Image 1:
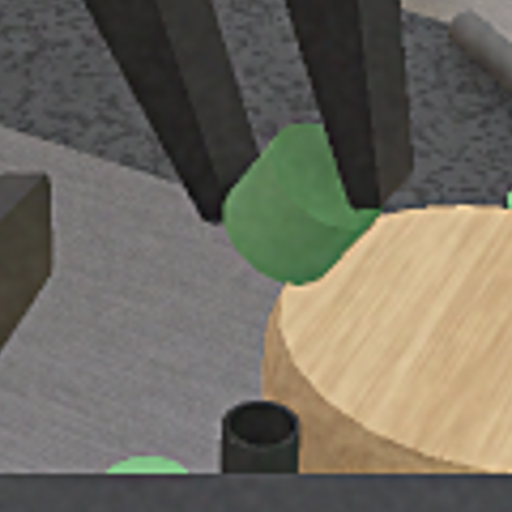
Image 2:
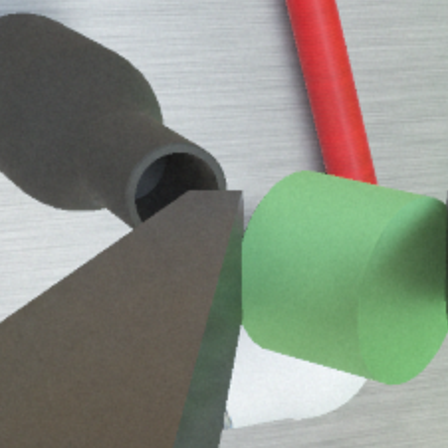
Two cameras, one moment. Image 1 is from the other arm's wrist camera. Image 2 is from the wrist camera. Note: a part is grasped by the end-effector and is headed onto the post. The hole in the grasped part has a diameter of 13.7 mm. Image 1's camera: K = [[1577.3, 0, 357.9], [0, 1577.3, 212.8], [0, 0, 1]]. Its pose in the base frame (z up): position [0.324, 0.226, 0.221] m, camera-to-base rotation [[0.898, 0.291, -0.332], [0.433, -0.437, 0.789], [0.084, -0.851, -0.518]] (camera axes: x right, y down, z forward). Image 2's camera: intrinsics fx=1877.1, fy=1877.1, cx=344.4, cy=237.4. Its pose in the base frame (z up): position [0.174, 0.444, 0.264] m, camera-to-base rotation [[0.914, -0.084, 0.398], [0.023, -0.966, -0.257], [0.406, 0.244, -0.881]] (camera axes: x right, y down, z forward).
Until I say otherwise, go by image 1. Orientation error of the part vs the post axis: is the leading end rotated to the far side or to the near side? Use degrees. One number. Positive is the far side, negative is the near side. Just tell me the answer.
16.5
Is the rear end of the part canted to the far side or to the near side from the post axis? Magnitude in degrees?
Near side, 16.5°
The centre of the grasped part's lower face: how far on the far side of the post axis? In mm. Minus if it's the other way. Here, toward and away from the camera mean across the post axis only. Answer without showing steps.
1.2
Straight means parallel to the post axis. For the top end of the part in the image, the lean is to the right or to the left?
right
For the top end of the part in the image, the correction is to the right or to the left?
left
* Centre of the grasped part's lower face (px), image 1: (278, 233)
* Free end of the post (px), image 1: (261, 424)
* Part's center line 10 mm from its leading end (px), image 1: (313, 192)
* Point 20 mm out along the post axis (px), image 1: (269, 316)
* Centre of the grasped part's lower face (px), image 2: (290, 260)
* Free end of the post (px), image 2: (177, 195)
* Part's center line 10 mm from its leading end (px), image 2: (375, 282)
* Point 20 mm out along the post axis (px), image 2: (240, 239)
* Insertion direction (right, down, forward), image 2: [-0.41, -0.24, 0.88]
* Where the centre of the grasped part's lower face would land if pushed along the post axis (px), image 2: (176, 184)
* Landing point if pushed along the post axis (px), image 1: (265, 419)
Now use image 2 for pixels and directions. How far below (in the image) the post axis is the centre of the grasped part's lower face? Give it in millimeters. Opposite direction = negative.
-1.3
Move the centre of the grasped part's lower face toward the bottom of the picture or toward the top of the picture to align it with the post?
Down
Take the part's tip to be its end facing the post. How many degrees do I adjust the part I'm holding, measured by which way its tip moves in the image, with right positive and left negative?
30.9°
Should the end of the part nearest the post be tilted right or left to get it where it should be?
right
